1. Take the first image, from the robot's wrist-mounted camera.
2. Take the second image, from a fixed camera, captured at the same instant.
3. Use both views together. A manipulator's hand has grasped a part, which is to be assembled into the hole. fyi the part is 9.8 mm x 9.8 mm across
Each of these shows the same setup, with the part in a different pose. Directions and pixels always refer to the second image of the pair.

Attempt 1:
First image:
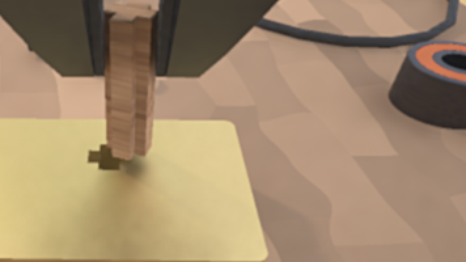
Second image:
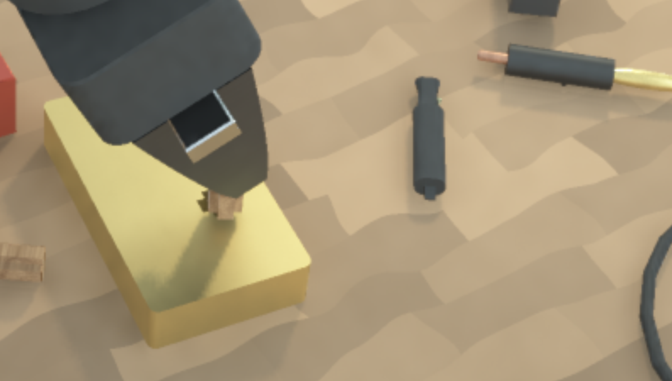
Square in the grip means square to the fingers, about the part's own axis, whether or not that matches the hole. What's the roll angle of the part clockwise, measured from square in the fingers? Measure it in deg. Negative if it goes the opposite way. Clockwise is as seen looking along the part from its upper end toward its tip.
+22
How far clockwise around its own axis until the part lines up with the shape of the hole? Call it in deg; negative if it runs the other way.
-22
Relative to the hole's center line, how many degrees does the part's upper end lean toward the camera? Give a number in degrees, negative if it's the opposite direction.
0

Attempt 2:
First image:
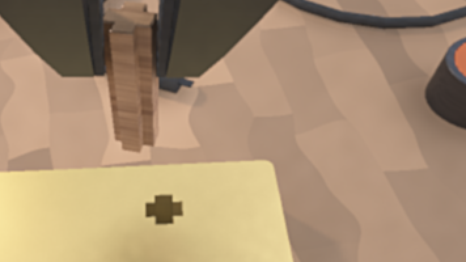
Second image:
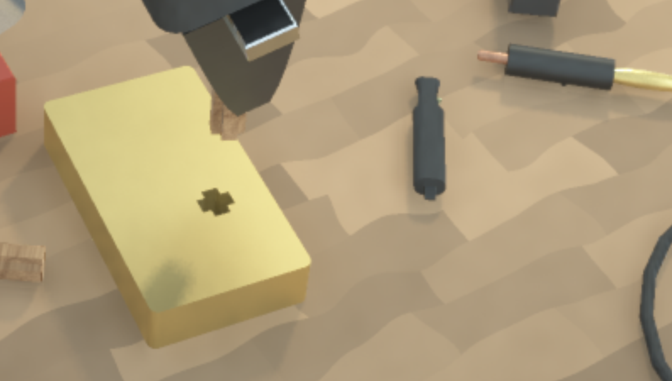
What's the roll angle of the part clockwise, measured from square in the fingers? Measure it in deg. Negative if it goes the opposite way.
+16
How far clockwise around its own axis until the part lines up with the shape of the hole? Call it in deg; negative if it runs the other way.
-16
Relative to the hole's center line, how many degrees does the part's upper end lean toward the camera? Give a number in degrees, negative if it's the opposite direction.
0

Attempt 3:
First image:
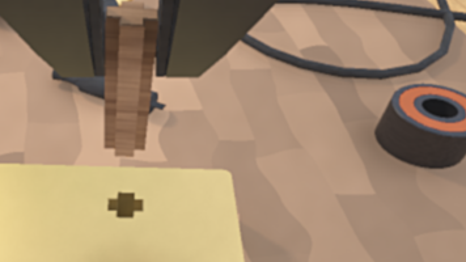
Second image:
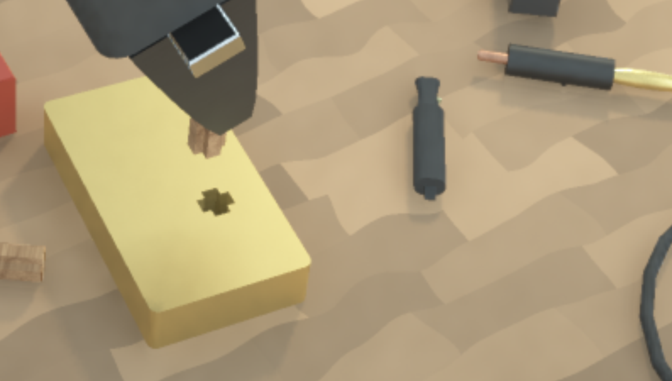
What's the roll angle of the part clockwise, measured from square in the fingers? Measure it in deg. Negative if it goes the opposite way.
0
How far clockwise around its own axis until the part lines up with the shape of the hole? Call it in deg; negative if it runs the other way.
+2
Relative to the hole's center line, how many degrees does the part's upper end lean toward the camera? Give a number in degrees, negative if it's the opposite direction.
+2

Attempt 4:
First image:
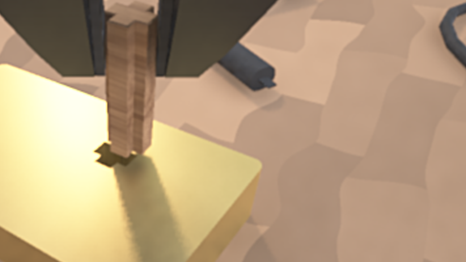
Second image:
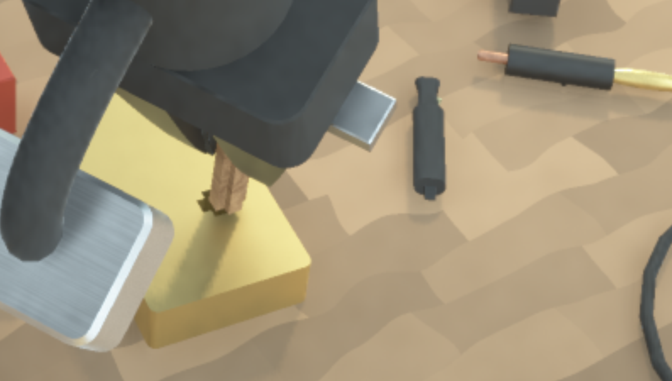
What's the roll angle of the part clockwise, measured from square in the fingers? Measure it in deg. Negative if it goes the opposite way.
+31
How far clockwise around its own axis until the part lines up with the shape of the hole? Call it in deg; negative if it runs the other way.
+4
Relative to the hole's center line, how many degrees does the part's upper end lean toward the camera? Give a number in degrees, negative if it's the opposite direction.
+3

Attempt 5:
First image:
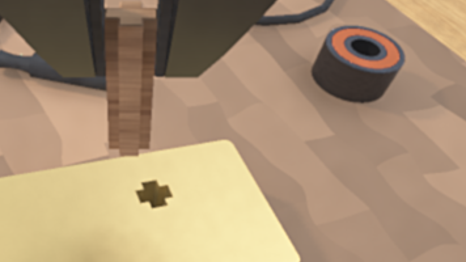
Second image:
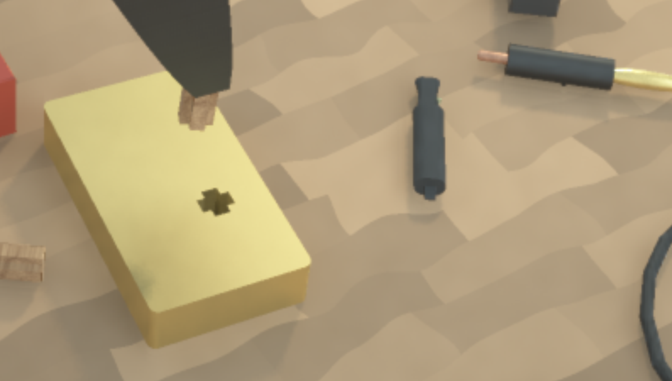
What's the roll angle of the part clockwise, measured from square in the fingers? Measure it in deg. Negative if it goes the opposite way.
0
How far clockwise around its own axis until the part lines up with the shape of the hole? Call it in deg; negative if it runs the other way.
-18
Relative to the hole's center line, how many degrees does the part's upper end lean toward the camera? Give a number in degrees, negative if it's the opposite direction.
-5
